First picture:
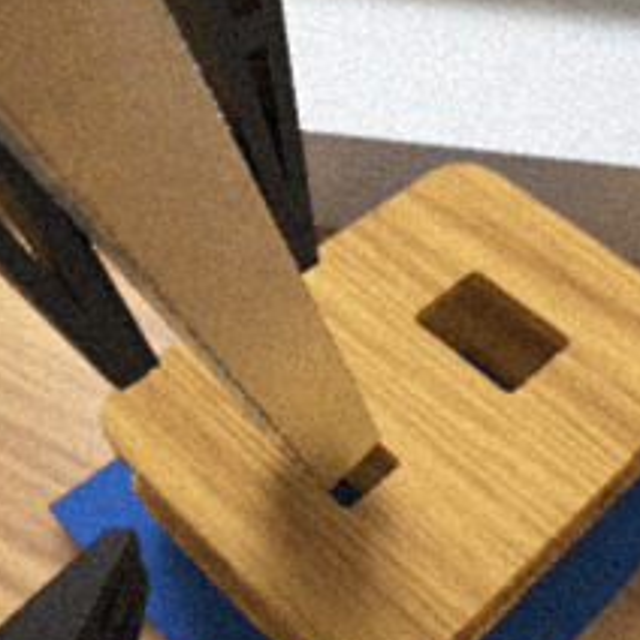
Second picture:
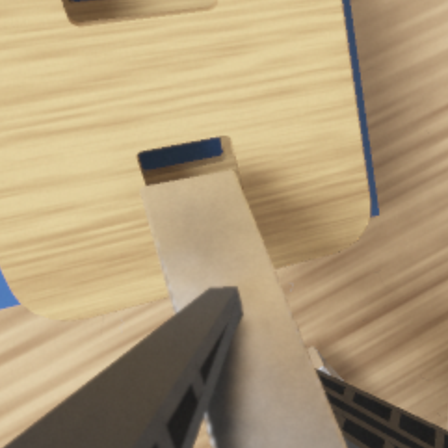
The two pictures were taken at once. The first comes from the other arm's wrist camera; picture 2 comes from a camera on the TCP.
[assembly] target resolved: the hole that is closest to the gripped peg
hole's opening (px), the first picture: [338, 453]
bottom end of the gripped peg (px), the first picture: [319, 431]
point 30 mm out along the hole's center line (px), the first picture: [333, 341]
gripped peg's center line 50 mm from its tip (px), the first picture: [194, 253]
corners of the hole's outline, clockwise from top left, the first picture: [273, 444], [331, 399], [403, 463], [346, 511]
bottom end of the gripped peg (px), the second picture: [193, 202]
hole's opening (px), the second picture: [192, 174]
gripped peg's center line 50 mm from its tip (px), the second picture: [260, 399]
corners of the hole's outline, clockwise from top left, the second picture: [134, 152], [230, 134], [245, 194], [154, 214]
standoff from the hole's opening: 8.2 mm
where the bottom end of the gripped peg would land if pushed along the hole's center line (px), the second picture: [187, 187]
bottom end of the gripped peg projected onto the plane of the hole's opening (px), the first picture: [321, 456]
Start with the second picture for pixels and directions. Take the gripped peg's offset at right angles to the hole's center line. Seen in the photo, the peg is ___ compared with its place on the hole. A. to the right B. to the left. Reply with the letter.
B
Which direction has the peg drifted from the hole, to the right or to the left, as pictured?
It has drifted to the left.
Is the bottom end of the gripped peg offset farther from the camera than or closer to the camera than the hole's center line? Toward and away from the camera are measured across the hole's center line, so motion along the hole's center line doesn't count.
farther
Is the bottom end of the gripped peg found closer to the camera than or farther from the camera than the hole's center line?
farther
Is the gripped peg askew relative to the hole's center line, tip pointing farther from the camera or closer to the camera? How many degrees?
closer, 16°
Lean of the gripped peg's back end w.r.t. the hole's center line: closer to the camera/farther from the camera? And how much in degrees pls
farther, 16°
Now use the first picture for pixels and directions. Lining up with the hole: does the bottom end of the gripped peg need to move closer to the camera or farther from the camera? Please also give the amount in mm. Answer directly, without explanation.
farther, 0.5 mm
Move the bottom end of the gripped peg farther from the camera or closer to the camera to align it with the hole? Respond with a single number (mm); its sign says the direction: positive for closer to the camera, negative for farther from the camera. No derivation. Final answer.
-0.5
